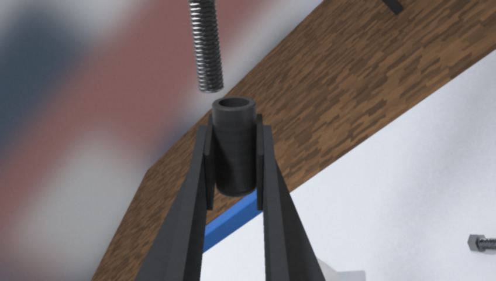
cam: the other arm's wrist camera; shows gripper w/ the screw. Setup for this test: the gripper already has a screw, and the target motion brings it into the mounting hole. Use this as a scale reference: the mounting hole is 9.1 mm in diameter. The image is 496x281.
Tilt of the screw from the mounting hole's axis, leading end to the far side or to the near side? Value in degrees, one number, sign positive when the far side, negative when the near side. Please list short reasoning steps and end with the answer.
Leading end at [211, 88]
20 mm back along its center line: [204, 21]
If it were straight, that would be at [207, 20]
The difference has a component of 0.8 px to the near side
At about 0.52 px/mm, that's 0.8 / 0.52 = 1.5 mm
Its back end leans asin(1.5 / 20) = 4° that way, so its leading end points to the far side
Final answer: +4

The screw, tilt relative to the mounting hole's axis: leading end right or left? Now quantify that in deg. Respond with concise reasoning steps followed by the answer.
Leading end at [211, 88]
20 mm back along its center line: [204, 21]
If it were straight, that would be at [207, 20]
The difference has a component of 3.7 px left
At about 3.55 px/mm, that's 3.7 / 3.55 = 1.0 mm
Its back end leans asin(1.0 / 20) = 3° that way, so its leading end points right
Final answer: Right, 3 degrees

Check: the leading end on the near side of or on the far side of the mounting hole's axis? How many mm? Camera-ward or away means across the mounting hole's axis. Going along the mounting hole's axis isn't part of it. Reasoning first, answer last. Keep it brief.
Leading end at [211, 88], mounting hole at [233, 102]
Gap along the axis ≈ 2.8 mm
Pushed straight in, it lands at [211, 97]
Its miss has a component of 5.5 px to the far side
Scale that way ≈ 1.01 px/mm
Offset = 5.5 / 1.01 = 5.4 mm
Final answer: Far side, 5.4 mm
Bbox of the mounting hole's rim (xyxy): [218, 97, 249, 107]
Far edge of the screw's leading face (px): [211, 84]
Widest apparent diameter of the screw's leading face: 25 px
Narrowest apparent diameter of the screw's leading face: 9 px
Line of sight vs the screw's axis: 70 degrees
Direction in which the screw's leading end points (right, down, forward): [0.06, 0.89, 0.46]
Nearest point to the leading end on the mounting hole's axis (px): [233, 93]
